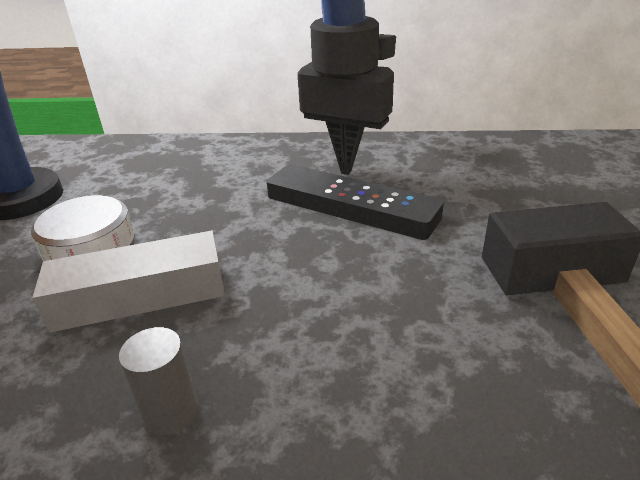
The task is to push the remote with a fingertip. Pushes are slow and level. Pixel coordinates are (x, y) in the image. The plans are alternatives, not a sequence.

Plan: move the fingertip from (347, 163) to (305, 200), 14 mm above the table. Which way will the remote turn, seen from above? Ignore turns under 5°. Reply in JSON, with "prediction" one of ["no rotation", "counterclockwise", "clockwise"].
{"prediction": "counterclockwise"}

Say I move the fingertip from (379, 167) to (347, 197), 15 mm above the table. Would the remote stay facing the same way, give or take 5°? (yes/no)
yes

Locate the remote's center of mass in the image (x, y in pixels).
(350, 198)

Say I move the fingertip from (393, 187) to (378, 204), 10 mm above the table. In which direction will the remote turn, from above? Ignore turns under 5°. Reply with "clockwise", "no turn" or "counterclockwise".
clockwise

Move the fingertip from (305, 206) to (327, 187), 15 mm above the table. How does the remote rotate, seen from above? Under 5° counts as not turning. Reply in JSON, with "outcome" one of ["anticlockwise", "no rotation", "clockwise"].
{"outcome": "clockwise"}

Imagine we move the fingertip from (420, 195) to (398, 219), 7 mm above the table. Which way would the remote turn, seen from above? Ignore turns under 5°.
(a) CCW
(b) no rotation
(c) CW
c

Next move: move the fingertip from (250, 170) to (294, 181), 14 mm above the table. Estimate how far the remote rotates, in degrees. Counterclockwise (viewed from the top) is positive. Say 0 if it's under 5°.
0

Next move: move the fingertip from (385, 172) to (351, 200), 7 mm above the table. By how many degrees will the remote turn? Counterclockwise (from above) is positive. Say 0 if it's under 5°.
0

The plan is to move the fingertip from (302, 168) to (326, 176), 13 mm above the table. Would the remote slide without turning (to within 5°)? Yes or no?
Yes
